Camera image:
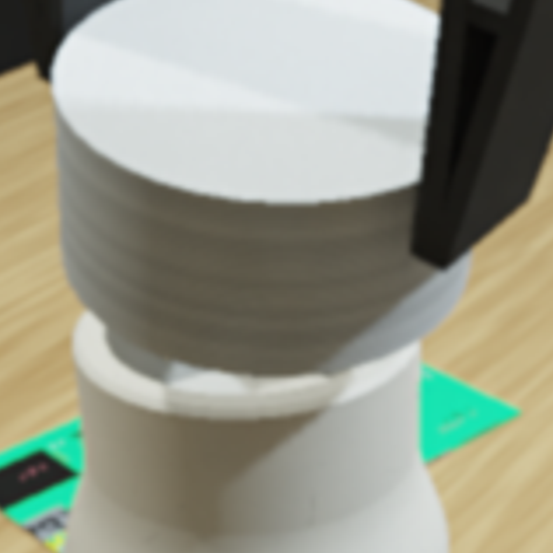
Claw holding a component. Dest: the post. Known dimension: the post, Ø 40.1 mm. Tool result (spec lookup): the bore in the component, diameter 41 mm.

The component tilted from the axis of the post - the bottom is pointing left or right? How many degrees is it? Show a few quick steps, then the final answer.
Bottom at (265, 244)
20 mm back along its center line: (274, 84)
If it were straight, that would be at (259, 66)
The difference has a component of 13.5 px right
At about 9.96 px/mm, that's 13.5 / 9.96 = 1.4 mm
Its back end leans asin(1.4 / 20) = 4° that way, so its bottom points left
Answer: Left, 4 degrees

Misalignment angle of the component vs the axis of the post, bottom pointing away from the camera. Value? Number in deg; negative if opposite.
12

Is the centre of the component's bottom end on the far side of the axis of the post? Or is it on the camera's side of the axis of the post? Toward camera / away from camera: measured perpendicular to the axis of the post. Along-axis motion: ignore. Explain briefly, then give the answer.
Bottom at (265, 244), post at (245, 323)
Gap along the axis ≈ 13.6 mm
Pushed straight on, it lands at (269, 356)
Its miss has a component of 33.8 px towards the camera
Scale that way ≈ 4.15 px/mm
Offset = 33.8 / 4.15 = 8.1 mm
Answer: Camera's side

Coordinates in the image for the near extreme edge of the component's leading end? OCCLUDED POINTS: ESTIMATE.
(268, 380)

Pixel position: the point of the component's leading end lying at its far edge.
(263, 132)

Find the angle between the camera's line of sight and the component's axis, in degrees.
53 degrees

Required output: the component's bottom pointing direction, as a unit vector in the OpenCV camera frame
[-0.06, 0.72, 0.69]

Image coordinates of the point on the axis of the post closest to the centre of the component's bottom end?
(241, 214)
